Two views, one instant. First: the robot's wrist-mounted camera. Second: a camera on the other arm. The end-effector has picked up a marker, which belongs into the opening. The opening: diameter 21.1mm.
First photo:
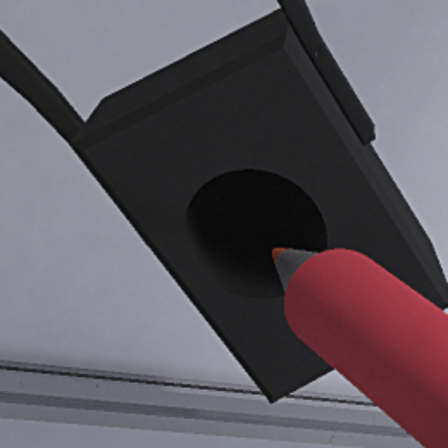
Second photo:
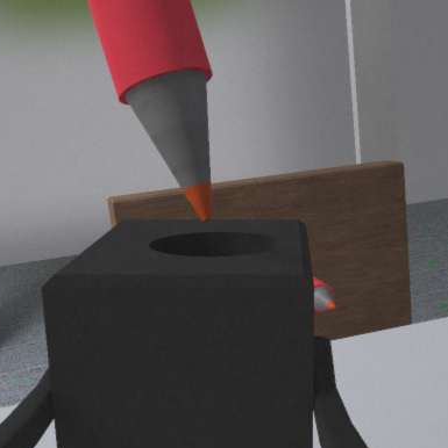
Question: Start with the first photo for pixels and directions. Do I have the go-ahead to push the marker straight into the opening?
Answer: Not yet. Swing the marker's back end 22° left, pivoting on its leading end. Shift the marker 3.0 mm left. Then push it straight in.
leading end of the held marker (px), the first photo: (276, 252)
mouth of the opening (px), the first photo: (257, 235)
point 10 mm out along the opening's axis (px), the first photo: (256, 253)
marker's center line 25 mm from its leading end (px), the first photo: (345, 306)
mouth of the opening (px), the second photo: (215, 243)
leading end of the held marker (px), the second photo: (207, 220)
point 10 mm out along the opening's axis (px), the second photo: (213, 179)
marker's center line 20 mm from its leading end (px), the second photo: (170, 100)
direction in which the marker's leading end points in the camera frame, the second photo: [0.29, 0.95, 0.06]
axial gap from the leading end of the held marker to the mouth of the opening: 3.3 mm
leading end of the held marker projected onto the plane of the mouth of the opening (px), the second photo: (207, 240)
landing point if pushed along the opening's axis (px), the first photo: (276, 246)
